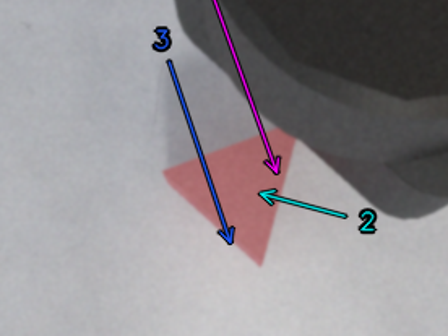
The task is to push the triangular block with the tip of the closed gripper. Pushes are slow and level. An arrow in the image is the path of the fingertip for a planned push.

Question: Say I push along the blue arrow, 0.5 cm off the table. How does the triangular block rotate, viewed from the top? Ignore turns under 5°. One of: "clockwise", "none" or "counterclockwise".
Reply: counterclockwise
